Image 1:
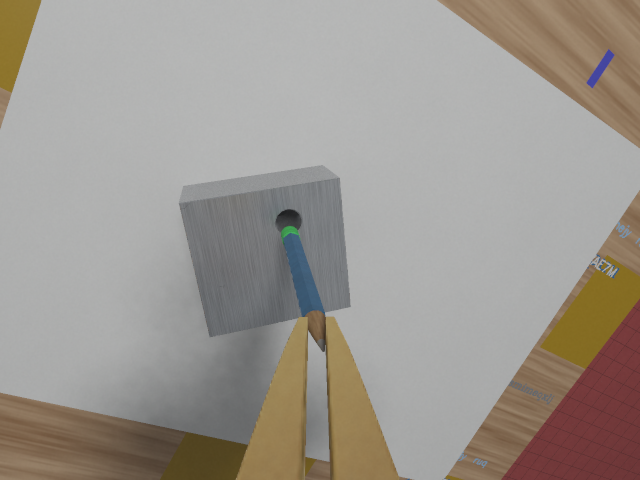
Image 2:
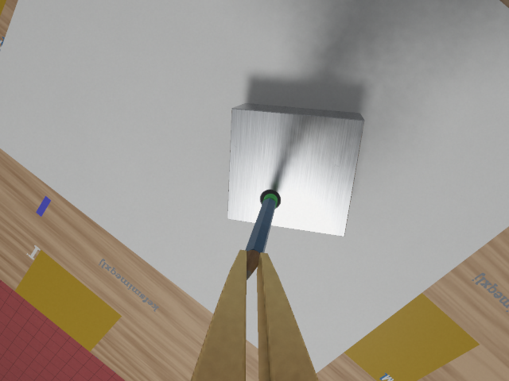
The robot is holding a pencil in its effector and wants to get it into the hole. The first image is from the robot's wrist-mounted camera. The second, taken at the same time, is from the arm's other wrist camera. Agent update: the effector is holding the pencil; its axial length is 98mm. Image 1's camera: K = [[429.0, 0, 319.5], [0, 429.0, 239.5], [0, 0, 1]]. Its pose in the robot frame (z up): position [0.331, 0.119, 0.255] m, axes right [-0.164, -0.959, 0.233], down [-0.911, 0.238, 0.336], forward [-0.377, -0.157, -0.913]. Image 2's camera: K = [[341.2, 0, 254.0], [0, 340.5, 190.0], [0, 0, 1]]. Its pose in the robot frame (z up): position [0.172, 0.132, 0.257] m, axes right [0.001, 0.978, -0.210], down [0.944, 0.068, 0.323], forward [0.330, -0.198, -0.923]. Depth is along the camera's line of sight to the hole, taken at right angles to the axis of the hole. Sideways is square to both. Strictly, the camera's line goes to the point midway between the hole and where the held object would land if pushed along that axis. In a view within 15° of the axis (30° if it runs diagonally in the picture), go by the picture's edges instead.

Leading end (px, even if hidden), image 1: (289, 233)
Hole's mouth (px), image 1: (288, 222)
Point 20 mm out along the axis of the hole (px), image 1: (295, 234)
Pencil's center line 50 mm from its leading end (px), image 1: (302, 278)
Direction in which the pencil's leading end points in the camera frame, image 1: [-0.17, -0.38, 0.91]
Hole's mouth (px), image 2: (270, 199)
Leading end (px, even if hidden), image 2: (270, 199)
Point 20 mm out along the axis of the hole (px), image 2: (265, 210)
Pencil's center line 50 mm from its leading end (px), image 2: (261, 229)
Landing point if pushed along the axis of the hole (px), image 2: (272, 195)
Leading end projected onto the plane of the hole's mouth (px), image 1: (286, 228)
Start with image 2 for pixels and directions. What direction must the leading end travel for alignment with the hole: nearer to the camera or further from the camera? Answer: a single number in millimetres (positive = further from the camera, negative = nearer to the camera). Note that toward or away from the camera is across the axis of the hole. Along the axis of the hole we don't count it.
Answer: 4
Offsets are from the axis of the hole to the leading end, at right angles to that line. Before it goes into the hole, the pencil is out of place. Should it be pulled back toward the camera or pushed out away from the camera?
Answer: Pushed out
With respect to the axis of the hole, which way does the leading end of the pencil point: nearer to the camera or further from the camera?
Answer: Further
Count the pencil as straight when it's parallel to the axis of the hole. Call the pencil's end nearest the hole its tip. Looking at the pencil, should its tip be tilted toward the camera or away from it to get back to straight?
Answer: toward
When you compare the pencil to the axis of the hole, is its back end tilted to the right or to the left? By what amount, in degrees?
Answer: Right, 2.8 deg
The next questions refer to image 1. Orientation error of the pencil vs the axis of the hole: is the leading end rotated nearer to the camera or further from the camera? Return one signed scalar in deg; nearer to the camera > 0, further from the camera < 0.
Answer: 1.0
